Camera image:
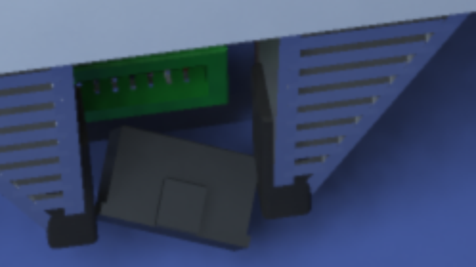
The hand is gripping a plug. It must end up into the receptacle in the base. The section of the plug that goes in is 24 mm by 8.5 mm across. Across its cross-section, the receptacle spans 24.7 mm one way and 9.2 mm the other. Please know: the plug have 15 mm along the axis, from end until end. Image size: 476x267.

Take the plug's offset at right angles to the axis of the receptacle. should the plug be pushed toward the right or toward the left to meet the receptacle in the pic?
toward the left
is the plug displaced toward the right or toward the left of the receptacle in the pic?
toward the right
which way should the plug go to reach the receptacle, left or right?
left
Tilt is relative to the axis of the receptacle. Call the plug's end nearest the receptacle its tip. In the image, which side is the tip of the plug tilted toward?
Right
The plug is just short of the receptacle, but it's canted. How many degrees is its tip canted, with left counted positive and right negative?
-21°
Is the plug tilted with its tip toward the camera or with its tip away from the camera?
It's tilted 24° with its tip toward the camera.
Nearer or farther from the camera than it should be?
farther
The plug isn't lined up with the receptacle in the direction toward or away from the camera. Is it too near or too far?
Too far
